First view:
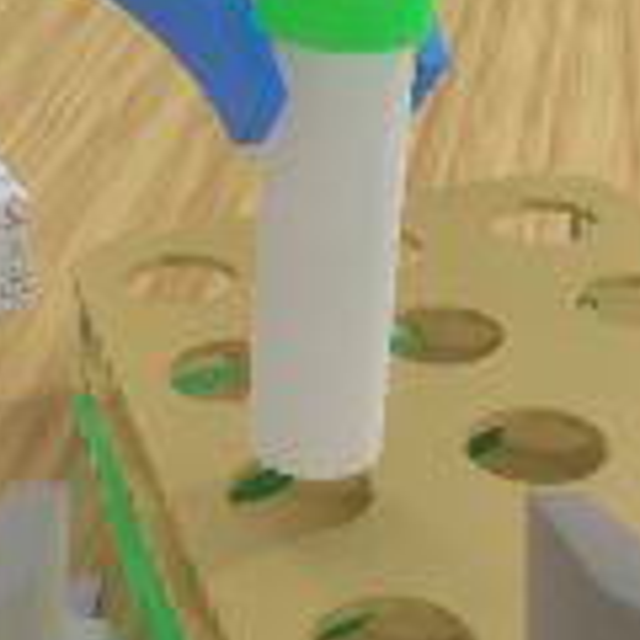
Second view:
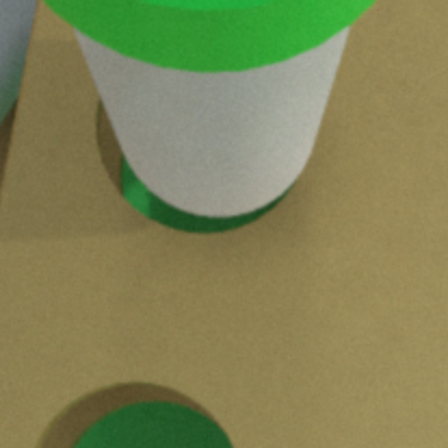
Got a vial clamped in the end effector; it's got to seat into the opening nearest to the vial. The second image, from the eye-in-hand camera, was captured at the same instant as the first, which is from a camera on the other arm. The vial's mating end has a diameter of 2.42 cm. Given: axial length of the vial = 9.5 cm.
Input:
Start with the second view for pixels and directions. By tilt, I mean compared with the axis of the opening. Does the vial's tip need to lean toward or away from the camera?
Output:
It needs to lean toward the camera.

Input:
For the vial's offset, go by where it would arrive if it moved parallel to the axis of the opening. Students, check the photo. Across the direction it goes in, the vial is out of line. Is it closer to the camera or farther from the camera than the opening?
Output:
Closer

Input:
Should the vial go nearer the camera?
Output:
No

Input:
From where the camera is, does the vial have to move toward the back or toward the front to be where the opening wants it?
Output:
back

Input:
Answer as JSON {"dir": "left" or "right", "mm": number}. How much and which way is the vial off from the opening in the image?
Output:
{"dir": "right", "mm": 1.9}

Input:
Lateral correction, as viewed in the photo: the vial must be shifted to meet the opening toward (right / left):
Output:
Left

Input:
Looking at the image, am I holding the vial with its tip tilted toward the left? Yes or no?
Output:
Yes
